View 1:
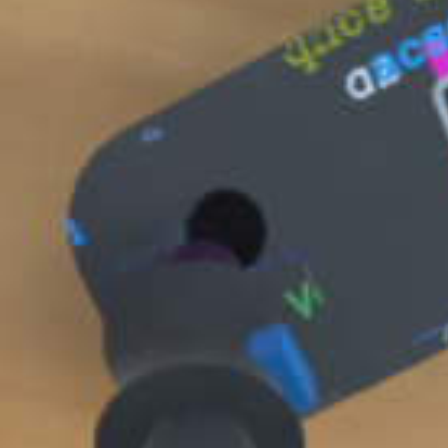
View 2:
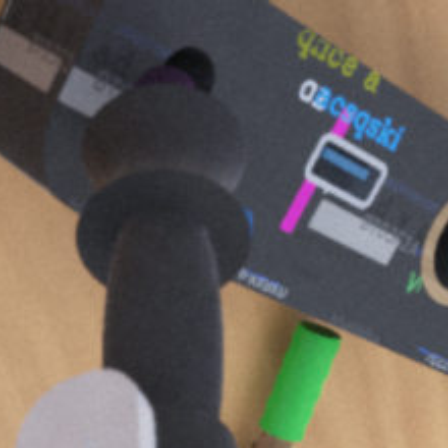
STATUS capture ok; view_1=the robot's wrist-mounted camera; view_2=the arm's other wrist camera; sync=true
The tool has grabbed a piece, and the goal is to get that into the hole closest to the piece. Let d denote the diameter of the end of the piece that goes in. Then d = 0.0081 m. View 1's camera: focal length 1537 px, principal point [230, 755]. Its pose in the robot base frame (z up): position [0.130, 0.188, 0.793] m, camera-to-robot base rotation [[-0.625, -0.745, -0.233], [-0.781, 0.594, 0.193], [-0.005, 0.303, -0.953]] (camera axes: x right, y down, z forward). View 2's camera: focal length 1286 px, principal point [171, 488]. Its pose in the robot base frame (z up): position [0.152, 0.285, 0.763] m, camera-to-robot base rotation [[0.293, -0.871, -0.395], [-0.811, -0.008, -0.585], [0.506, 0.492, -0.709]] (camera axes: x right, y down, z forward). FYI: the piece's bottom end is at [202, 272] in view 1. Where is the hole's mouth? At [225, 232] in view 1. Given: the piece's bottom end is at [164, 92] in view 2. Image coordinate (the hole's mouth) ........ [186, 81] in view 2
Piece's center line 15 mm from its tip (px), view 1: [201, 364]
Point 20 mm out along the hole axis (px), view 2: [274, 127]
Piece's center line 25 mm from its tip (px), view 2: [163, 225]
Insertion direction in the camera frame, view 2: [-0.51, -0.49, 0.71]
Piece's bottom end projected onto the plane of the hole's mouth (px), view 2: [155, 87]
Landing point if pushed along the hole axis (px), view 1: [203, 272]
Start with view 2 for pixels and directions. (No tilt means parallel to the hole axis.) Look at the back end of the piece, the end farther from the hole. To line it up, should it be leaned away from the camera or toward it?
Away
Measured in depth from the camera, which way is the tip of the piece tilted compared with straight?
Away from the camera
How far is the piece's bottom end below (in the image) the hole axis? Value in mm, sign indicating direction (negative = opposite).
2.5
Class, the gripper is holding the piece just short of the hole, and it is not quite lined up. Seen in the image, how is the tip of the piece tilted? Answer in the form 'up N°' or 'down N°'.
up 31°
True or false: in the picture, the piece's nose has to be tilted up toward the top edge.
False
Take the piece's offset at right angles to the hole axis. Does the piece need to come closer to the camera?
No.
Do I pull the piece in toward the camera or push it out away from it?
Push it out away from the camera, 3.9 mm.
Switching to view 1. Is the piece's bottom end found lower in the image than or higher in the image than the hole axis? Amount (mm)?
4.0 mm lower
